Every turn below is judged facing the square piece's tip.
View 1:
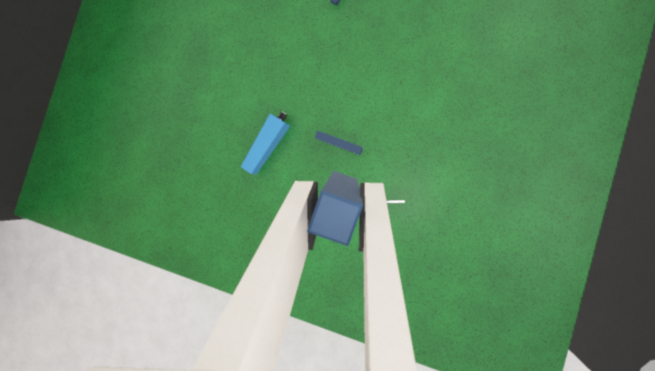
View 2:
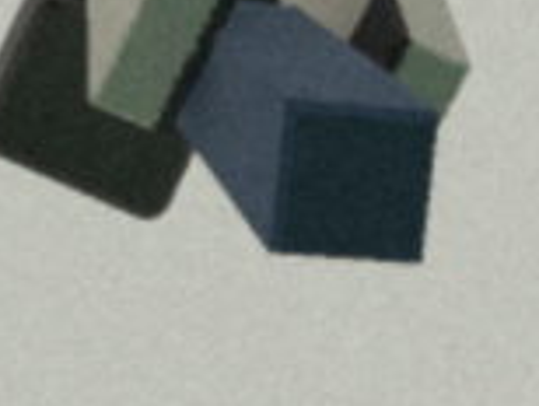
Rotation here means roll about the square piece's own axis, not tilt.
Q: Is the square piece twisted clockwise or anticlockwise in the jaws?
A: Anticlockwise
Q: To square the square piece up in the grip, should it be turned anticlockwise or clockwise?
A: Clockwise
